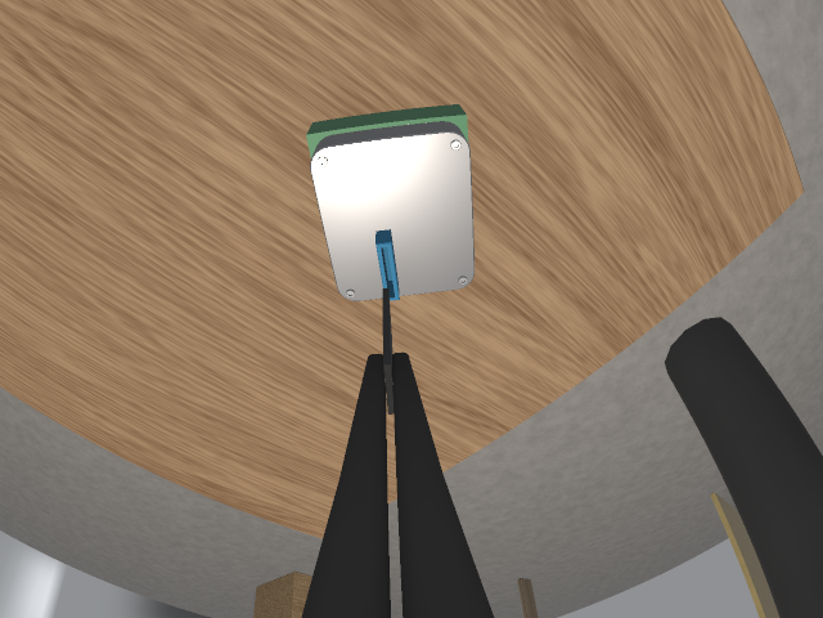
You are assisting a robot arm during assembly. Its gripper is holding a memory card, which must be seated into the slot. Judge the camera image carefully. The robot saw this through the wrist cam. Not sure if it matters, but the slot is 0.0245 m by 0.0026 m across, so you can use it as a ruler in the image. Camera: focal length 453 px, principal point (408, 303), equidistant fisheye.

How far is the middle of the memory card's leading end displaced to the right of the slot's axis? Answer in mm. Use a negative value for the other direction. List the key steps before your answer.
Leading end at (387, 315), slot at (388, 273)
Gap along the axis ≈ 31.9 mm
Pushed straight in, it lands at (385, 264)
Its miss has a component of 2.0 px to the left
Scale that way ≈ 2.52 px/mm
Offset = 2.0 / 2.52 = 0.8 mm
Final answer: -0.8
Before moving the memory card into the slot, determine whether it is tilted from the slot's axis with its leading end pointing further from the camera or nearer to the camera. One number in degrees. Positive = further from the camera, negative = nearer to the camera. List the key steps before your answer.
If it were straight, the memory card would be seen about 39° from end-on
It's seen about 44° from end-on
Its tail end leans 44 - 39 = 5° further from the camera, so its leading end points nearer to the camera
Final answer: -5
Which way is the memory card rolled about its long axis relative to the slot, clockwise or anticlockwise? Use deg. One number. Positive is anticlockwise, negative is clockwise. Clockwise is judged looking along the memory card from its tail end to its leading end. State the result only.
-5
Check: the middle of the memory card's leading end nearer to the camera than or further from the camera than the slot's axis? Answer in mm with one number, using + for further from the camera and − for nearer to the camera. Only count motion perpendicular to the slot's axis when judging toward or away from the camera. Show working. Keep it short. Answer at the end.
Leading end at (387, 315), slot at (388, 273)
Gap along the axis ≈ 31.9 mm
Pushed straight in, it lands at (385, 264)
Its miss has a component of 9.6 px nearer to the camera
Scale that way ≈ 2.11 px/mm
Offset = 9.6 / 2.11 = 4.5 mm
Final answer: -4.5
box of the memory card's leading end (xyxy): [382, 287, 392, 339]
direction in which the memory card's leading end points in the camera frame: [-0.05, -0.67, 0.74]
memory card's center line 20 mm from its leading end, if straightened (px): (388, 356)
